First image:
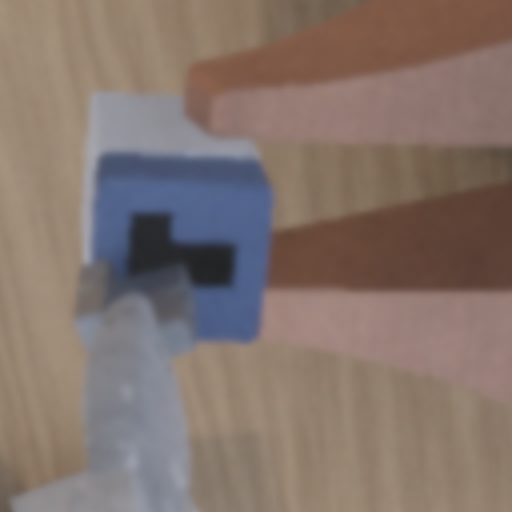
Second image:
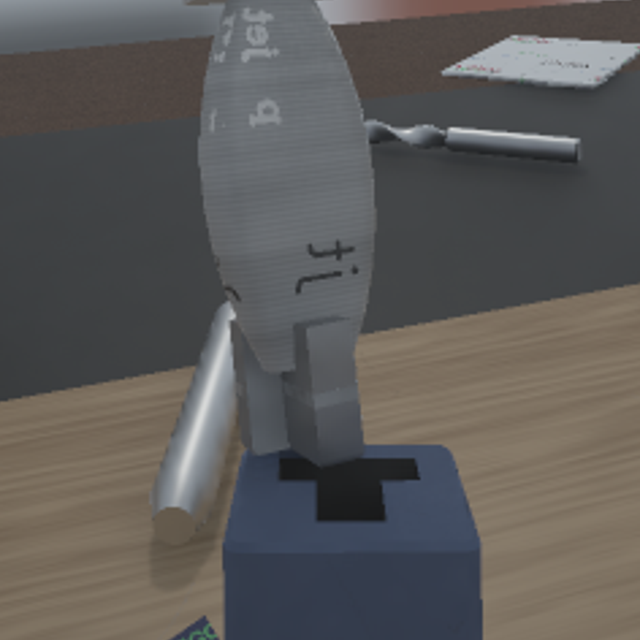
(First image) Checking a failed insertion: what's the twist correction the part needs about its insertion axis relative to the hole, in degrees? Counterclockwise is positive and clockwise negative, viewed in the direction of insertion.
-24°

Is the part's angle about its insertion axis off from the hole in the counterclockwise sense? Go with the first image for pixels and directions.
Yes.

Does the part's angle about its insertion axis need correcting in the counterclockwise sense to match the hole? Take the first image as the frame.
No.

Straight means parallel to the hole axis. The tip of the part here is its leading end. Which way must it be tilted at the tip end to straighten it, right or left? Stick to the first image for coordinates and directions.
left

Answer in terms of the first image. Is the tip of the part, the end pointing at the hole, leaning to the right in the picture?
Yes

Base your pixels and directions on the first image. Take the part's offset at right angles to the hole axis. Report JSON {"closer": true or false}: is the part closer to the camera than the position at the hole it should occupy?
{"closer": false}

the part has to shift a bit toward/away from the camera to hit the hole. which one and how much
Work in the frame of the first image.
toward, 1.1 mm

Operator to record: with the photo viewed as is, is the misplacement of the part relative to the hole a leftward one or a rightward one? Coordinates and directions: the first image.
Leftward

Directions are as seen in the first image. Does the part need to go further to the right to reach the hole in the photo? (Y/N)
Y

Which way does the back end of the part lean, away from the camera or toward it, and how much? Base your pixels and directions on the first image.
Away from the camera, 5 degrees.
